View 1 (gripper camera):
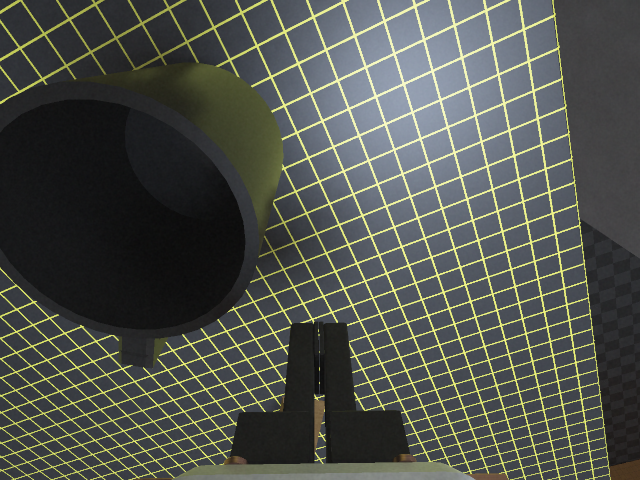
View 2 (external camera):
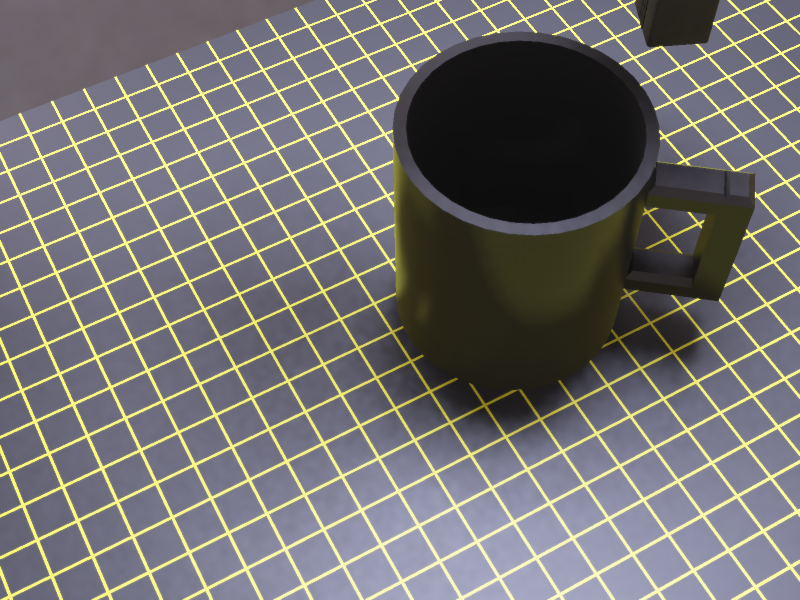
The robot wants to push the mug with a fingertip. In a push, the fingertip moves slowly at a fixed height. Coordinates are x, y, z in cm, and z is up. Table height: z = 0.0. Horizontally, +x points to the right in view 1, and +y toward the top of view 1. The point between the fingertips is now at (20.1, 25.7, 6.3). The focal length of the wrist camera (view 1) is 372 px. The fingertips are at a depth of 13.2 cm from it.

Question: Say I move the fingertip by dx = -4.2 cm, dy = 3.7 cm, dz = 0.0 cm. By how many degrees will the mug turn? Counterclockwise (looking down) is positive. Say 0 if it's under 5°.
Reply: 0

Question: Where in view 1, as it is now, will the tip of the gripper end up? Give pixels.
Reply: (184, 252)

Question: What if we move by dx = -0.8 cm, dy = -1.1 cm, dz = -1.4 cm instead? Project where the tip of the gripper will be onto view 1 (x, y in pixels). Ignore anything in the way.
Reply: (298, 338)
